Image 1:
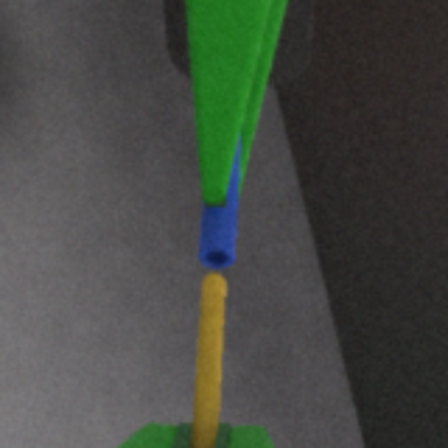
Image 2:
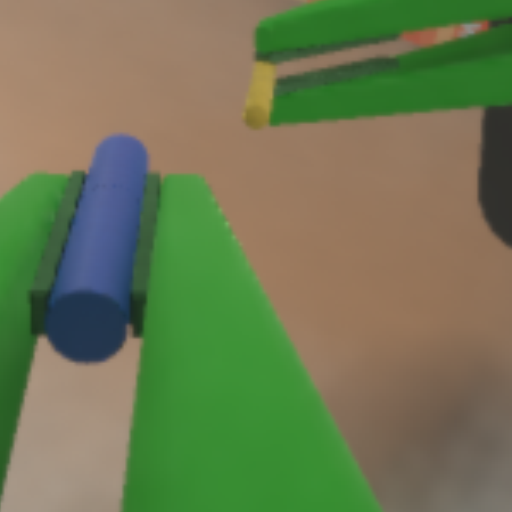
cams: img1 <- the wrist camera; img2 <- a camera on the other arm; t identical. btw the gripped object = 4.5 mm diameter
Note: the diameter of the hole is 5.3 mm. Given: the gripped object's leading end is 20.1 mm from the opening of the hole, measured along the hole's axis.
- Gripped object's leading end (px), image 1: (214, 276)
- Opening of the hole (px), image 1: (216, 258)
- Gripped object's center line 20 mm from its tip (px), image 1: (209, 359)
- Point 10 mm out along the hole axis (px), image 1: (214, 295)
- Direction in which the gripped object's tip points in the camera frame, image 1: [-0.02, -0.77, 0.63]
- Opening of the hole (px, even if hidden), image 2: (121, 160)
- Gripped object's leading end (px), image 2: (255, 119)
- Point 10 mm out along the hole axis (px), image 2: (124, 142)
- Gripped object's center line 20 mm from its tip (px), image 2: (260, 92)
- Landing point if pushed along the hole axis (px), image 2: (263, 152)
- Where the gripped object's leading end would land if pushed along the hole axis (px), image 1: (219, 197)

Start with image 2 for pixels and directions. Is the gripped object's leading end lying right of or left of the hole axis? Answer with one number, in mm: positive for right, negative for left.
21.1

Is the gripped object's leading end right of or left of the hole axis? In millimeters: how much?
21.1 mm right

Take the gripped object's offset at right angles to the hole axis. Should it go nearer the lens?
No

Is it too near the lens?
Yes

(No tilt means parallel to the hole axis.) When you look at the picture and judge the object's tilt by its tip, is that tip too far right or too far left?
The tip is too far left.

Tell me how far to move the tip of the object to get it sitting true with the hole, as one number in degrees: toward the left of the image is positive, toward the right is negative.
-6°

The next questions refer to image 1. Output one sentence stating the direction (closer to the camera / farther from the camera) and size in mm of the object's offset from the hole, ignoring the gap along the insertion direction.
The object is 21.1 mm closer to the camera.

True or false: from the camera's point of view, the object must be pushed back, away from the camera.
True
